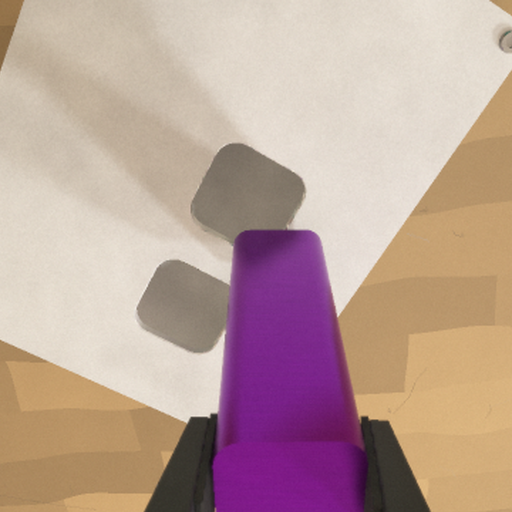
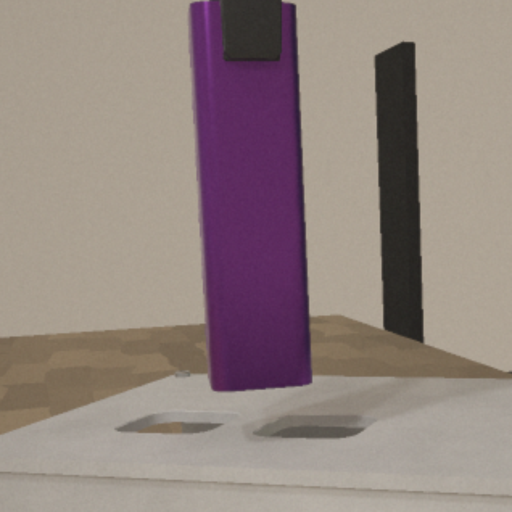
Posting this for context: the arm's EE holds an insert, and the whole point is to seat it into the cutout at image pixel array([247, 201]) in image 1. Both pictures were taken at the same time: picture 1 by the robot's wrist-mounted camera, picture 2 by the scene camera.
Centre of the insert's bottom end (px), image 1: (277, 270)
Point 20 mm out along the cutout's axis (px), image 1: (244, 222)
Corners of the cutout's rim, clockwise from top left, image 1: (226, 134), (313, 183), (265, 262), (182, 218)
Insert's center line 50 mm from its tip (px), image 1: (282, 353)
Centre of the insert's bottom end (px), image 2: (259, 379)
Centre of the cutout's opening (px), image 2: (316, 425)
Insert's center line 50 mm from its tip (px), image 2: (250, 201)
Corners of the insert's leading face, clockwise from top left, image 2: (207, 374), (301, 367), (315, 385), (212, 393)
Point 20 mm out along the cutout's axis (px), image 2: (313, 359)
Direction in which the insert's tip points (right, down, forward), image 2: [0.03, 0.99, 0.13]
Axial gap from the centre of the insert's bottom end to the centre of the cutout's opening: 16.7 mm
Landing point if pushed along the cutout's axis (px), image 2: (262, 437)
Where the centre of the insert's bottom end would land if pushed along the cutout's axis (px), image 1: (277, 250)
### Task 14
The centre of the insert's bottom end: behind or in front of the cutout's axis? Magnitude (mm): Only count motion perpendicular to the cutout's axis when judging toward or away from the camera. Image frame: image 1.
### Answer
Behind, 16.5 mm
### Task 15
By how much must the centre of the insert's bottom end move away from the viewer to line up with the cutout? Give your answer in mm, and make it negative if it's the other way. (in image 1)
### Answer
-16.5
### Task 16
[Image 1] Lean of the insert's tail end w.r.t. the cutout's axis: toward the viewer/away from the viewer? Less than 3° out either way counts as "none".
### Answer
none
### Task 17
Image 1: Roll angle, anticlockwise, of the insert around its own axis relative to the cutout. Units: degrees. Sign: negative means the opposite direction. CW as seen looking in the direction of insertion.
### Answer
+30
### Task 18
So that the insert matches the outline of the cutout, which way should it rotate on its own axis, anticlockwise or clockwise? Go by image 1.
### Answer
Clockwise
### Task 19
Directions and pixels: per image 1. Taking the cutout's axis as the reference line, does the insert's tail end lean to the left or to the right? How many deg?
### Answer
Right, 1°
